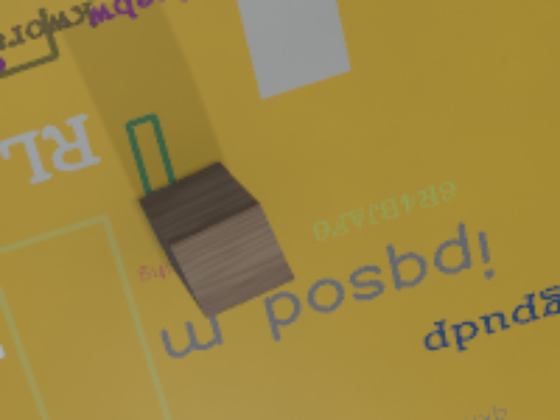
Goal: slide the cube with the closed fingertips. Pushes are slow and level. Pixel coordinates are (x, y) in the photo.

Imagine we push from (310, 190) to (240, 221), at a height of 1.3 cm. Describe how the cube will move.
It slides along with almost no turn.
